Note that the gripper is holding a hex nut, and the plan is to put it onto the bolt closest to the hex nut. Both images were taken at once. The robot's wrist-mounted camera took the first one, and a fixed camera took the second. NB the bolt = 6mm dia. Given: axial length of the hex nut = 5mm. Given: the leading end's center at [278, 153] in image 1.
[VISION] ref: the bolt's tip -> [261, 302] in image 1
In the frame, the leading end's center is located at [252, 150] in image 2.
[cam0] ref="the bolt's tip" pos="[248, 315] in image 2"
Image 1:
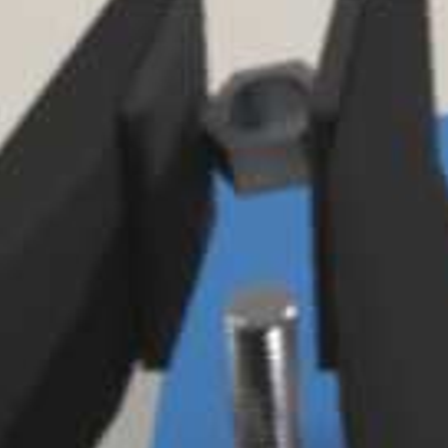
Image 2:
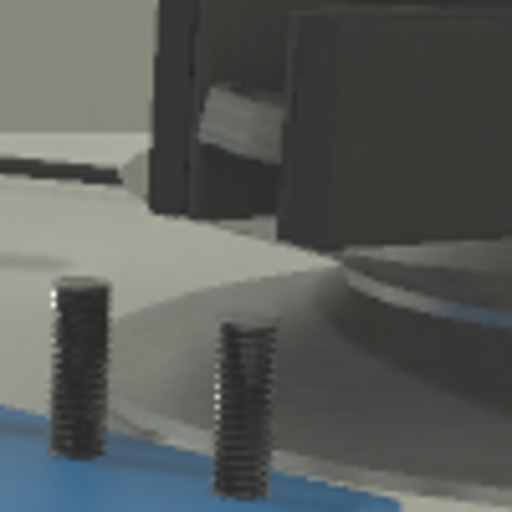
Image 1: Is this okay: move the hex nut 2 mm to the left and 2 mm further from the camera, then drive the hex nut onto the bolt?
Not yet. Tilt the hex nut's back end 9.6 degrees to the right and 7.2 degrees further from the camera, pivoting on its leading end. Then make that move, and push it straight on.
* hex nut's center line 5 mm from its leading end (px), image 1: [266, 103]
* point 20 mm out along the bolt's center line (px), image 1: [251, 86]
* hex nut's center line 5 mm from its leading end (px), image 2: [265, 98]
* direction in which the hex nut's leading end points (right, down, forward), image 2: [-0.24, 0.95, 0.20]
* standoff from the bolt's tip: 15 mm
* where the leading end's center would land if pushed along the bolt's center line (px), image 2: [244, 310]
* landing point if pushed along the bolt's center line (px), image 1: [285, 315]

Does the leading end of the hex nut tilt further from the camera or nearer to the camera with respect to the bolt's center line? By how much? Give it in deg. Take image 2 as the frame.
0.0 degrees

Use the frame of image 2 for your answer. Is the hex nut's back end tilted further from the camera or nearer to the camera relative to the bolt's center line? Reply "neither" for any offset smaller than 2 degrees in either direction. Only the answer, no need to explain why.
neither

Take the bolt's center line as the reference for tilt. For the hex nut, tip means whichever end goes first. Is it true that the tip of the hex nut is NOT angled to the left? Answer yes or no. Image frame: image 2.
no

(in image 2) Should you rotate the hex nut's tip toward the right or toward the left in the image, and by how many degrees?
Toward the right, 12.0°
